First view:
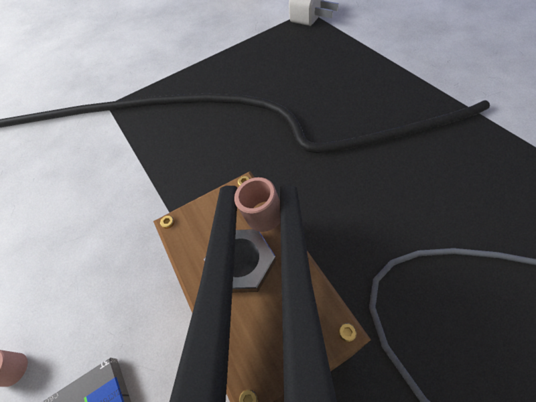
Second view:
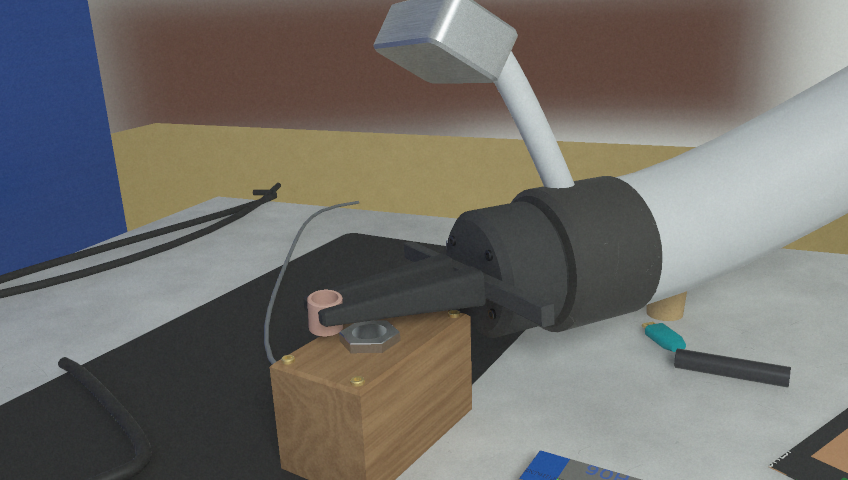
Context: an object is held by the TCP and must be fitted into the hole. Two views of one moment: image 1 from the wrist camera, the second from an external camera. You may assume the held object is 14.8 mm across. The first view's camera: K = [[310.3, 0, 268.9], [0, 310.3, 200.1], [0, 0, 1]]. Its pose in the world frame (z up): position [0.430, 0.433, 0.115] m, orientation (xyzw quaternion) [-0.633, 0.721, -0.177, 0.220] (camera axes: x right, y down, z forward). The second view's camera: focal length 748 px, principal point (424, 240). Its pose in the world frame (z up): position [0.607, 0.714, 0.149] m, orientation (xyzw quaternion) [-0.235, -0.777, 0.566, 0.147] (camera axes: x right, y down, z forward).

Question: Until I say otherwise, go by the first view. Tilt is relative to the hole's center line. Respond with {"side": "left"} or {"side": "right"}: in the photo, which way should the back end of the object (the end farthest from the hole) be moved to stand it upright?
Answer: {"side": "right"}
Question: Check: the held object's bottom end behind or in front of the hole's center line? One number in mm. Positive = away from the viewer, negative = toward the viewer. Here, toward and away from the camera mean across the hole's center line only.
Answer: 12.6
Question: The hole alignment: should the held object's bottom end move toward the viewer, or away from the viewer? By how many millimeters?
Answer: 12.6 mm toward
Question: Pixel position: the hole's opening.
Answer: (238, 257)
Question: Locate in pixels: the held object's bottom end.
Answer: (264, 214)
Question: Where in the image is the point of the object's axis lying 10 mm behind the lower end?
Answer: (257, 200)
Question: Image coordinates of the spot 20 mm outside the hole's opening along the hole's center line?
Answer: (227, 232)
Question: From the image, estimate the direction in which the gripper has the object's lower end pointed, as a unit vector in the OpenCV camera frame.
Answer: [0.23, 0.52, 0.82]
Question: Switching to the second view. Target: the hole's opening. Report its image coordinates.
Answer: (369, 331)
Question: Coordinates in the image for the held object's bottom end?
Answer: (325, 326)
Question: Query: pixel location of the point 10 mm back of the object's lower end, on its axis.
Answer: (325, 307)
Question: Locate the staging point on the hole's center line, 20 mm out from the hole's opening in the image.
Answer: (366, 288)
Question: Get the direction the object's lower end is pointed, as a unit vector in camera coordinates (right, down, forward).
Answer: [-0.02, 0.90, 0.43]
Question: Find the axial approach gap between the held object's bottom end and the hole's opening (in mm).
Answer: 2.2
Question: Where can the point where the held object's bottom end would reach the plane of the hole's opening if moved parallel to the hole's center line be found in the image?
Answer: (326, 331)
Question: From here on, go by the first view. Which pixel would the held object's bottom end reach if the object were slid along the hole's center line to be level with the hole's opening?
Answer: (265, 217)
